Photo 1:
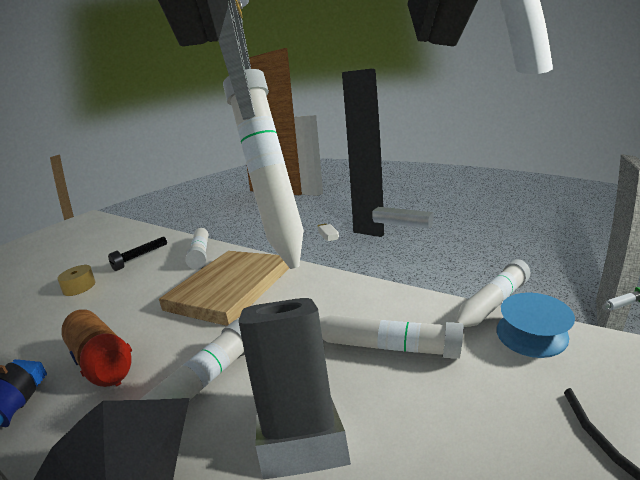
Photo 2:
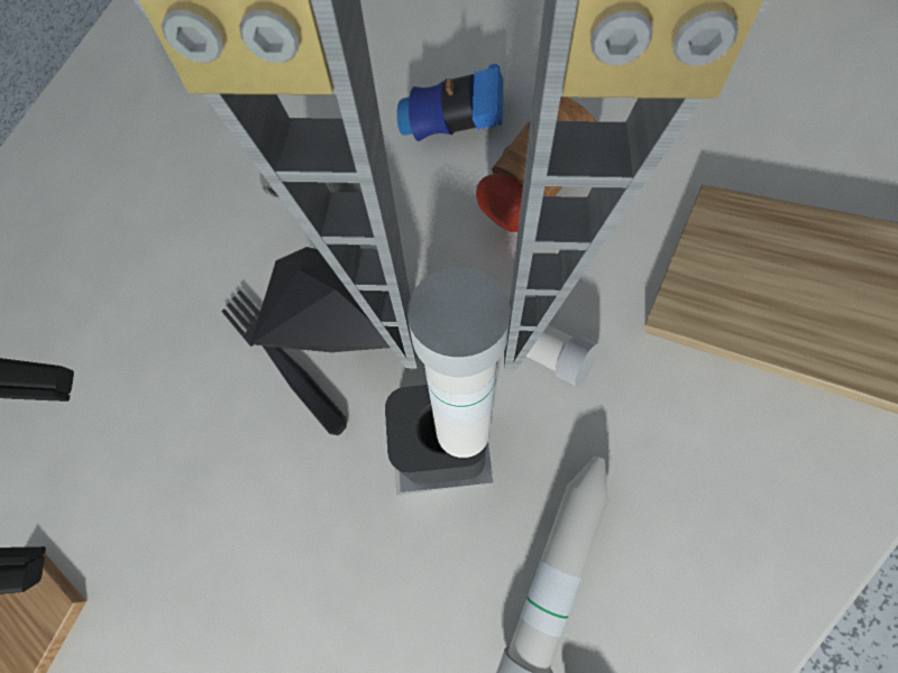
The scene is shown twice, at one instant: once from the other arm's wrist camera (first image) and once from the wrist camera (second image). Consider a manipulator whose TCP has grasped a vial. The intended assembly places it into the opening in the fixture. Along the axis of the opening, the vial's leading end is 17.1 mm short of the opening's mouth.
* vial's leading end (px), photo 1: (294, 267)
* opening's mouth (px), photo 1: (278, 307)
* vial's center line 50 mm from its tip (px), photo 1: (267, 170)
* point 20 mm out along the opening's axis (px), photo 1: (272, 266)
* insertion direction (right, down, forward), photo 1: [0.14, 0.99, 0.06]
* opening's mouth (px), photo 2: (443, 426)
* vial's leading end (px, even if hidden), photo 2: (463, 444)
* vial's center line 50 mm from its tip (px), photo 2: (461, 397)
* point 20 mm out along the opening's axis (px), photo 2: (439, 417)
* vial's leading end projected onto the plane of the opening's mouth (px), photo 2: (464, 450)
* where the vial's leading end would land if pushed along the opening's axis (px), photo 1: (299, 301)
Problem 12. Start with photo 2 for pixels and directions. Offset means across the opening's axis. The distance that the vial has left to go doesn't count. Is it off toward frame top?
No
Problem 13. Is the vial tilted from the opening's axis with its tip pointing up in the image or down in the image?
down
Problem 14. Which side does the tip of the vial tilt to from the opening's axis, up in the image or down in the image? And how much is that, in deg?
down, 8°
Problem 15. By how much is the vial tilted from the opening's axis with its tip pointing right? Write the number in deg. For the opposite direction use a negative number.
-1
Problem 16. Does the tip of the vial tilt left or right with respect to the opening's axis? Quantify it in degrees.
left, 1°
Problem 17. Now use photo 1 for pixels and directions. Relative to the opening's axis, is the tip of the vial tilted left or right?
right
